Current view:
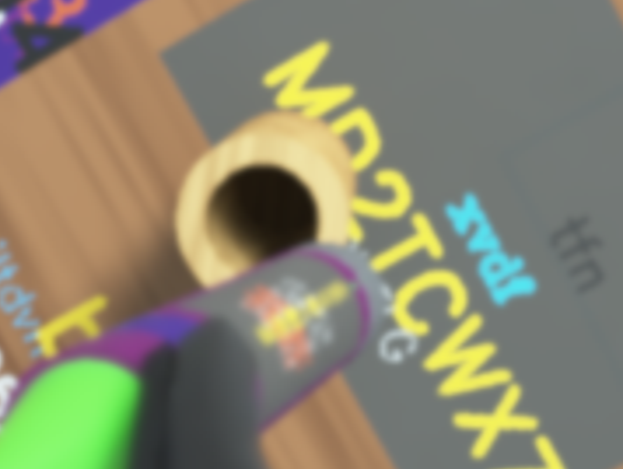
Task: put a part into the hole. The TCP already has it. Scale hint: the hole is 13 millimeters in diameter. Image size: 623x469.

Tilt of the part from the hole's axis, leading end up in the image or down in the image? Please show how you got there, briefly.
Leading end at (327, 301)
50 mm back along its center line: (196, 382)
If it were straight, that would be at (307, 405)
The difference has a component of 19.2 px up in the image
At about 13.05 px/mm, that's 19.2 / 13.05 = 1.5 mm
Its back end leans asin(1.5 / 50) = 2° that way, so its leading end points down in the image
So: Down
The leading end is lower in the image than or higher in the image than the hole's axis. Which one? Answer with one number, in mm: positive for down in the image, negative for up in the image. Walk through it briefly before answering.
Leading end at (327, 301), hole at (262, 221)
Gap along the axis ≈ 18.7 mm
Pushed straight in, it lands at (332, 275)
Its miss has a component of 53.5 px down in the image
Scale that way ≈ 8.99 px/mm
Offset = 53.5 / 8.99 = 6.0 mm
So: 6.0
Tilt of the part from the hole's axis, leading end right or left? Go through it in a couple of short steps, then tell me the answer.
Leading end at (327, 301)
50 mm back along its center line: (196, 382)
If it were straight, that would be at (307, 405)
The difference has a component of 112.1 px left
At about 13.28 px/mm, that's 112.1 / 13.28 = 8.4 mm
Its back end leans asin(8.4 / 50) = 10° that way, so its leading end points right
So: Right
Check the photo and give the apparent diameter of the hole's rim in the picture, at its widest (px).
117
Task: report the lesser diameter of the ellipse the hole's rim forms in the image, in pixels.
116
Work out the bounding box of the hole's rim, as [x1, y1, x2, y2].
[204, 162, 320, 279]
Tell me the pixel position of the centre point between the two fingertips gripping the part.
(89, 434)
